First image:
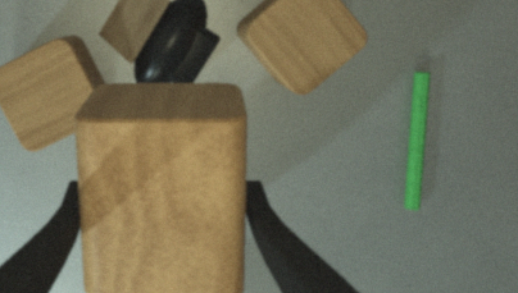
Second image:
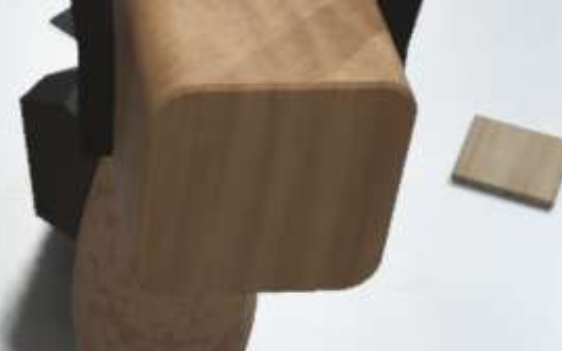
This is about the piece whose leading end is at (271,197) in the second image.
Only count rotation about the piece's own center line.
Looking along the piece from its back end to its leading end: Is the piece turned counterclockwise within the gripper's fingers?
yes
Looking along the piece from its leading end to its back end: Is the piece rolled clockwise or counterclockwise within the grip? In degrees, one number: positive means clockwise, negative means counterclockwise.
3
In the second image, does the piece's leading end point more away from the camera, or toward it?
toward
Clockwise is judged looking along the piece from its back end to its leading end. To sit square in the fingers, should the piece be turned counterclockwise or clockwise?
clockwise
